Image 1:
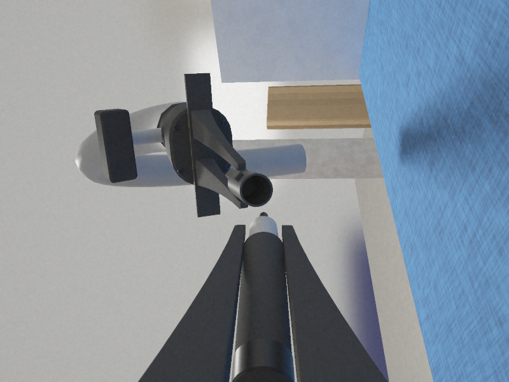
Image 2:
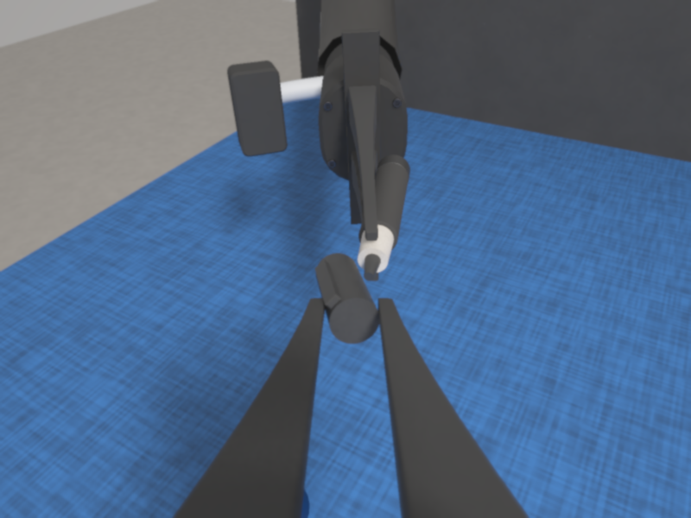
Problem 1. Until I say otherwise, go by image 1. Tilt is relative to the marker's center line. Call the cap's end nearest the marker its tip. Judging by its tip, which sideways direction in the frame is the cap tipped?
Right

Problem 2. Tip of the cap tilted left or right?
Right

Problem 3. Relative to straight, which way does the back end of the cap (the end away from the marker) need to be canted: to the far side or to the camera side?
Camera side

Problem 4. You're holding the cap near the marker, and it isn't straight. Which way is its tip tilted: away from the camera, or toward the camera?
toward

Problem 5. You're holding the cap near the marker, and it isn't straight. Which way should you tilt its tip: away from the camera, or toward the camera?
away

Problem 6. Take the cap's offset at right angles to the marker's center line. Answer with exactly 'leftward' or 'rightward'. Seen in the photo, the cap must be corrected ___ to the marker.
rightward

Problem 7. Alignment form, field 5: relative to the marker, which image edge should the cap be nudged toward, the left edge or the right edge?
Right edge

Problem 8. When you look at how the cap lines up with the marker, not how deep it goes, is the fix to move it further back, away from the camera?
Yes
